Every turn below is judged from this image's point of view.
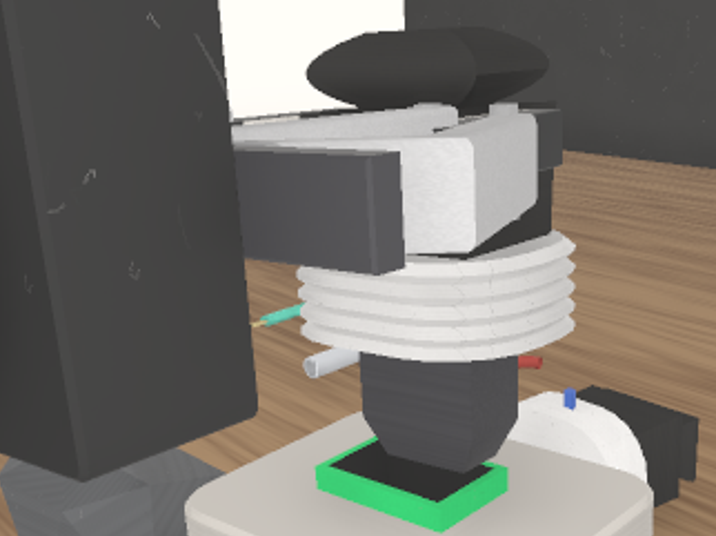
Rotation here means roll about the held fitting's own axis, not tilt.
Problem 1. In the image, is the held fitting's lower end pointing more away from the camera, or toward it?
Away
